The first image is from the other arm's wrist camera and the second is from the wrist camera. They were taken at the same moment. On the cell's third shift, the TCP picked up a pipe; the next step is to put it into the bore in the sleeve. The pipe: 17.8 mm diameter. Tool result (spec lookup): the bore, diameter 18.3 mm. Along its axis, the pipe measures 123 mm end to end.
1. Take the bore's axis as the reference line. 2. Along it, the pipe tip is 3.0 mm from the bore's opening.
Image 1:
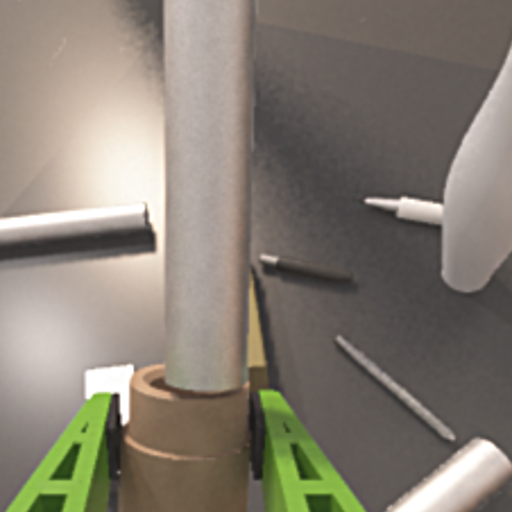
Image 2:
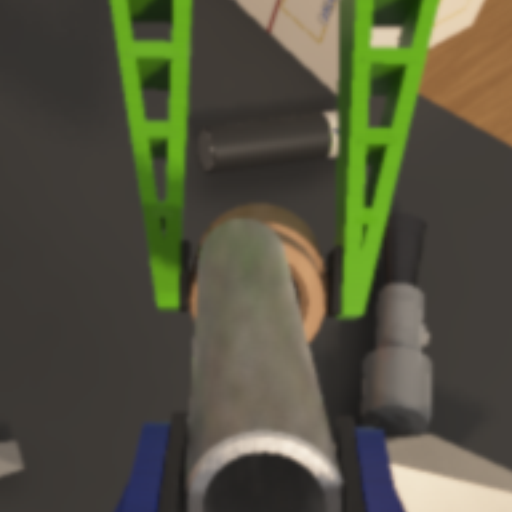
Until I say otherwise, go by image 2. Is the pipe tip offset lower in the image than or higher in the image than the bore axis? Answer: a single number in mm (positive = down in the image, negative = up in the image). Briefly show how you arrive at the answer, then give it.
Tip at (242, 260), bore at (257, 302)
Gap along the axis ≈ 3.0 mm
Pushed straight in, it lands at (242, 258)
Its miss has a component of 44.0 px up in the image
Scale that way ≈ 4.69 px/mm
Offset = 44.0 / 4.69 = 9.4 mm
So: -9.4

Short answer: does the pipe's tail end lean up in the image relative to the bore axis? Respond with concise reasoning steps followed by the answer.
Tip at (242, 260)
50 mm back along its center line: (248, 326)
If it were straight, that would be at (236, 311)
The difference has a component of 15.2 px down in the image
At about 5.85 px/mm, that's 15.2 / 5.85 = 2.6 mm
Its tail end leans asin(2.6 / 50) = 3° that way, so its tip points up in the image
So: no
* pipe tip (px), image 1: (205, 379)
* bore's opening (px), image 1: (189, 379)
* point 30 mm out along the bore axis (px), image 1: (195, 248)
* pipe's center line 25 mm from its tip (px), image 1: (207, 262)
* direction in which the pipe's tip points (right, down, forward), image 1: [-0.01, 0.98, 0.18]
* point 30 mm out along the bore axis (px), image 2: (255, 335)
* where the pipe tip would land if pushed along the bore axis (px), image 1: (205, 393)

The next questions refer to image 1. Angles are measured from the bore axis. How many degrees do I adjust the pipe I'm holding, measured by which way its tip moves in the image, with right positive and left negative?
-2°
